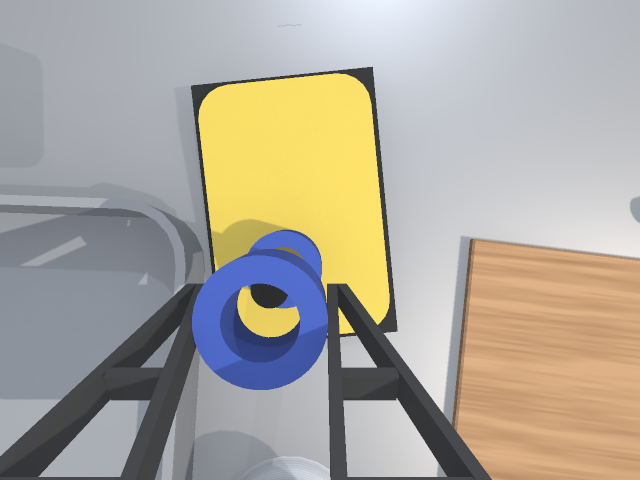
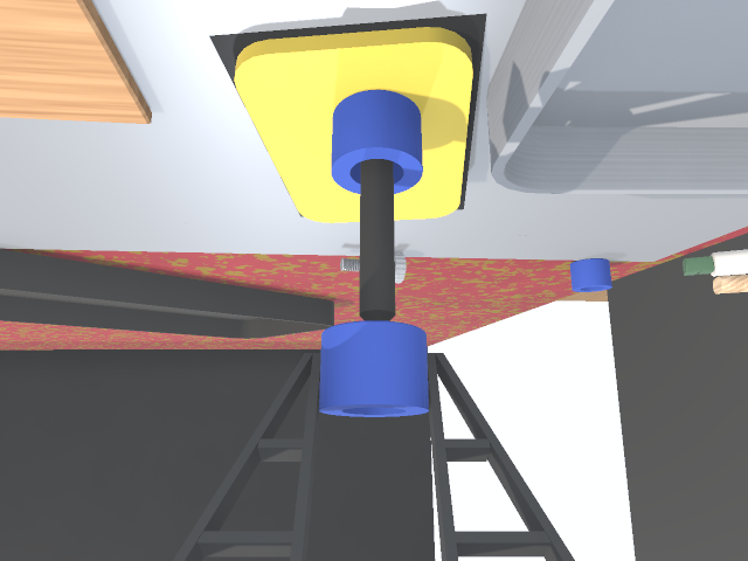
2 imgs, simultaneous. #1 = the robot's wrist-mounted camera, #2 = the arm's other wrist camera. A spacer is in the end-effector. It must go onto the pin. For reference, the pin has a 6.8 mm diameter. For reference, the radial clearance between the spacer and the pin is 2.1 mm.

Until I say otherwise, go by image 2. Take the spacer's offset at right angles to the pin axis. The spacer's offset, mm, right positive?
-0.6 mm
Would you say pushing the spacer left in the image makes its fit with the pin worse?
Yes
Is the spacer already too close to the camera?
Yes
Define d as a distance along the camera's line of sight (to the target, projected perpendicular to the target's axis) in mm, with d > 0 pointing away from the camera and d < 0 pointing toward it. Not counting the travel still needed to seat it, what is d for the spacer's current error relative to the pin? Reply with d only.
-1.9
